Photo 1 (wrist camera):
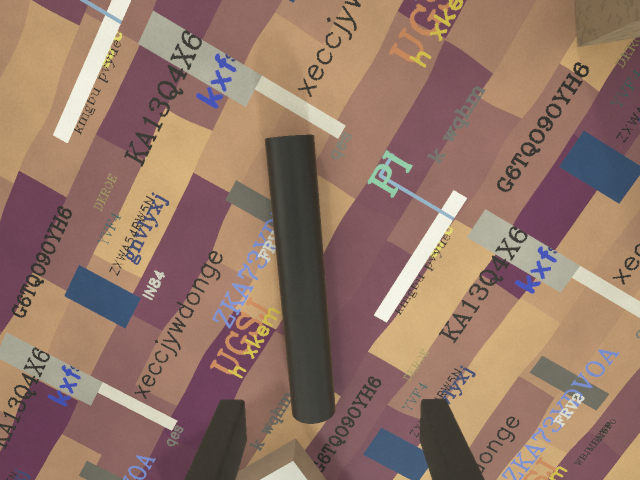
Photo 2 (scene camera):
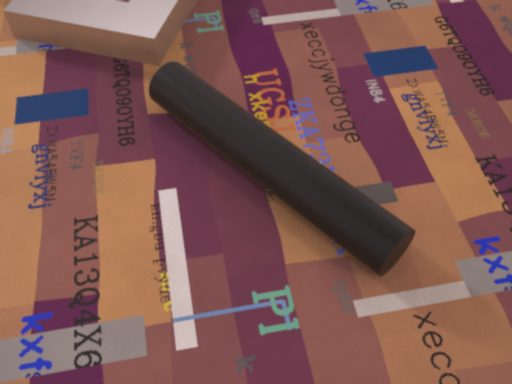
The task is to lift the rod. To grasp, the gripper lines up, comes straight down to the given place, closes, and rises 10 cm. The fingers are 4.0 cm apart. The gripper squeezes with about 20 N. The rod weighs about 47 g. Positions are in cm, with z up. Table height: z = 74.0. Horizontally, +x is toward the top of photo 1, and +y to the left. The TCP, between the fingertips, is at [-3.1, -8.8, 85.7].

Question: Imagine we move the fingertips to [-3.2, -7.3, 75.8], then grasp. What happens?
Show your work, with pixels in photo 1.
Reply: Open fingertips: [256, 291] and [342, 290]
Their height above the table: 1.8 cm
Way in: clear.
The fingers overlap it by 0.4 cm from their tips.
They meet a corner or a slope.
That's too steep for friction to hold.
Answer: It slips out of the fingers as they lift.

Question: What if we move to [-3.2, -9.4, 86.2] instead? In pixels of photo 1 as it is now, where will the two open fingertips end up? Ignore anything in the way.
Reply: [271, 437] and [453, 437]

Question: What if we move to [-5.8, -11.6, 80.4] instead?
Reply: [353, 401] and [463, 401]

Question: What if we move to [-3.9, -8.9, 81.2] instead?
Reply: [276, 360] and [394, 359]

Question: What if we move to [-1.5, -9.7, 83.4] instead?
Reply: [293, 318] and [438, 317]

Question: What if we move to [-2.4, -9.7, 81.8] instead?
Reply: [299, 326] and [426, 325]

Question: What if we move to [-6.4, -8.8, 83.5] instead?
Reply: [264, 476] and [399, 476]

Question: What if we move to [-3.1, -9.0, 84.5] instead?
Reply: [264, 392] and [418, 392]

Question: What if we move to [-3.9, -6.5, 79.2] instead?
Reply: [220, 335] and [323, 334]
